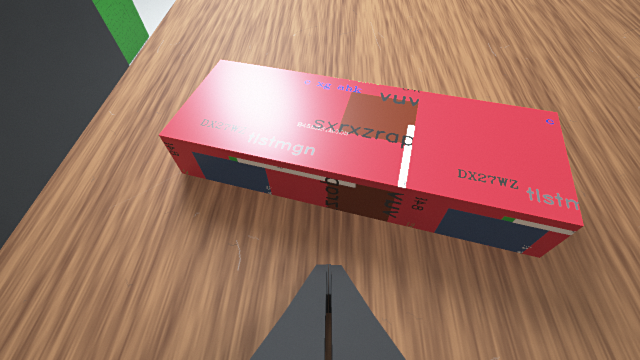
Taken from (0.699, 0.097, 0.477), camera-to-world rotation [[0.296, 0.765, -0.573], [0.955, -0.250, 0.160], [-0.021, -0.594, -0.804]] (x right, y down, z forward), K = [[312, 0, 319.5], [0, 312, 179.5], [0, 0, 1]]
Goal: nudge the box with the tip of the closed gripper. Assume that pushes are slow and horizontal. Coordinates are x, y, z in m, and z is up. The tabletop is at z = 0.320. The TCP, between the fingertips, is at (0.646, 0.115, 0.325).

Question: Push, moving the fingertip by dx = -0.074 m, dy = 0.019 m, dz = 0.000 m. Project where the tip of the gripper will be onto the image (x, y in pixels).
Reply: (321, 156)

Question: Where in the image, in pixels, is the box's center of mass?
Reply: (357, 144)

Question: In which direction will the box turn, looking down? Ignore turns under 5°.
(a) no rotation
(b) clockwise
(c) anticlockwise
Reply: b

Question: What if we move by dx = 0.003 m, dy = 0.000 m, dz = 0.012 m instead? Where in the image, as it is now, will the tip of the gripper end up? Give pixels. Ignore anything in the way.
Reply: (330, 269)

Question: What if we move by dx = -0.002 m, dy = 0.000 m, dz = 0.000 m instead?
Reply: (327, 268)
